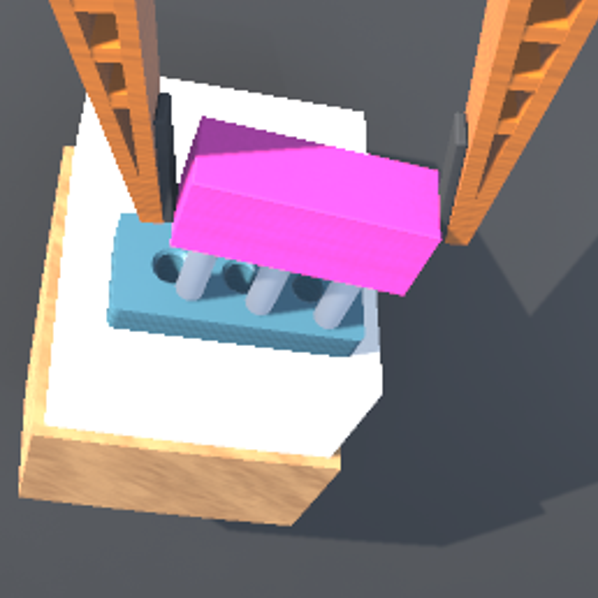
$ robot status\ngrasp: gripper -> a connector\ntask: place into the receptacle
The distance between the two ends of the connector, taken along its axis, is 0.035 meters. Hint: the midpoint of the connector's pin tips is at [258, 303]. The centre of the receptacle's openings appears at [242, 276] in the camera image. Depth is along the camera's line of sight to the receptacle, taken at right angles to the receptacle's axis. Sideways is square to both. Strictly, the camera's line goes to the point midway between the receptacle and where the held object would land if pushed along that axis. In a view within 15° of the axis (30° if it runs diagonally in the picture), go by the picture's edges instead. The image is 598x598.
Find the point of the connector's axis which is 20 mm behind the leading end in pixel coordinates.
[292, 235]
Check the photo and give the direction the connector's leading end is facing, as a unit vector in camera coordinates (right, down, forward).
[-0.25, 0.57, 0.78]
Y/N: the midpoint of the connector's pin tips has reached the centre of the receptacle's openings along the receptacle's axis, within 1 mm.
Yes
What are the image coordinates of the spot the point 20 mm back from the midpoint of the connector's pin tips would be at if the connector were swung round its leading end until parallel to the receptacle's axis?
[292, 239]
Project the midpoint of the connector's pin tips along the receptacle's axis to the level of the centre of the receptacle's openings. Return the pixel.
[258, 304]
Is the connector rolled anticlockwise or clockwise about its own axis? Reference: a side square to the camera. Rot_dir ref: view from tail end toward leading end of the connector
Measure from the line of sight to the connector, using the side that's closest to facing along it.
Anticlockwise
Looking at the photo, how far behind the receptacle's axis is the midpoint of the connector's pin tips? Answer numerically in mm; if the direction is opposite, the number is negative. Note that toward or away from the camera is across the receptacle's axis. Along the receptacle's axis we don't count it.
-4
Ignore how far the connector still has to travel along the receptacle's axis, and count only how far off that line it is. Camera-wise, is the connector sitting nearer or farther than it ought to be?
nearer
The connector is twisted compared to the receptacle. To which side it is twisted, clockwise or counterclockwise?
Clockwise
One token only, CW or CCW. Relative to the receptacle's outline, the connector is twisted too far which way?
CW
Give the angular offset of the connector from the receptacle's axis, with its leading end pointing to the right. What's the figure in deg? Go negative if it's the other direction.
1
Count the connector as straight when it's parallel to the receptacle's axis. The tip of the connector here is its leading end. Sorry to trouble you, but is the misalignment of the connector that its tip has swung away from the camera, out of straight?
No
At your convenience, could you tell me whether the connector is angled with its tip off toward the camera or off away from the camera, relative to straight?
Toward
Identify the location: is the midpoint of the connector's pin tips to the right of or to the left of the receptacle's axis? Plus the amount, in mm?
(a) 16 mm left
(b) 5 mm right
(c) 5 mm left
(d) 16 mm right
b
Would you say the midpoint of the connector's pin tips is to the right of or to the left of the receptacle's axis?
Right
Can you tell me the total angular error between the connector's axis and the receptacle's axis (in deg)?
2
